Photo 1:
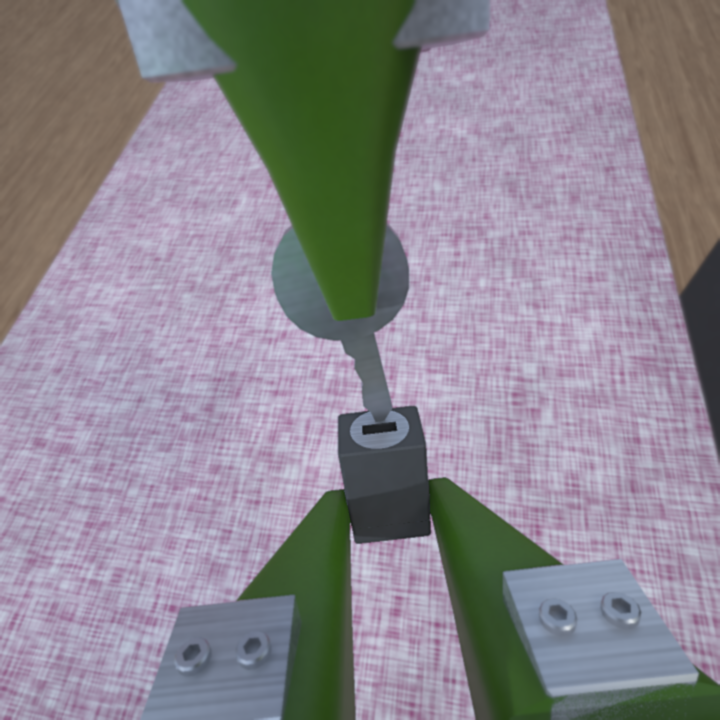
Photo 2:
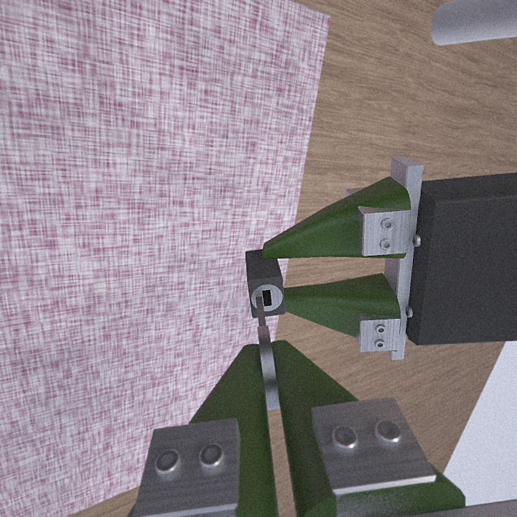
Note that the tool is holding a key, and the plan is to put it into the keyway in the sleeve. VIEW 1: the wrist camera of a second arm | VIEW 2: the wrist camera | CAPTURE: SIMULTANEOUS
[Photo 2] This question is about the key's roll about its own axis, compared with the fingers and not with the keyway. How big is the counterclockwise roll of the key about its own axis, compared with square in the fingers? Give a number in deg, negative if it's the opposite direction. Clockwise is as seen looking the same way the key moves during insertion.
0
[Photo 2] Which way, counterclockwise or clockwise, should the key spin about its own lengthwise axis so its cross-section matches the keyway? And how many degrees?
0 degrees
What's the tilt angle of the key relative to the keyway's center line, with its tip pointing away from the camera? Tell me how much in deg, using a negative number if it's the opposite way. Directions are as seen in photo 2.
-7
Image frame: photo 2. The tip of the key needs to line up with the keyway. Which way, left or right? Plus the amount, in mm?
3 mm right
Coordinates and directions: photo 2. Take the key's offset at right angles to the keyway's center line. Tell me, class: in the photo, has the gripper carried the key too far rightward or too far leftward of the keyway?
It has carried it too far leftward.
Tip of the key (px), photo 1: (379, 417)
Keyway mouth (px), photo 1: (379, 428)
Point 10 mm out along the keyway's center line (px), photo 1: (374, 391)
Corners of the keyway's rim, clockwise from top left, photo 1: (361, 425), (395, 421), (397, 431), (362, 435)
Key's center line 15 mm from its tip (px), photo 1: (364, 363)
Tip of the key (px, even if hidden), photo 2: (258, 298)
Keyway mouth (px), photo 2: (267, 298)
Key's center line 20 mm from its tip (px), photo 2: (263, 333)
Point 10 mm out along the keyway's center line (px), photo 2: (269, 312)
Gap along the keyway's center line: 0 mm
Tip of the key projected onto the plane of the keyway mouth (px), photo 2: (258, 298)
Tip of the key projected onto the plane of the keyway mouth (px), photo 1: (379, 418)
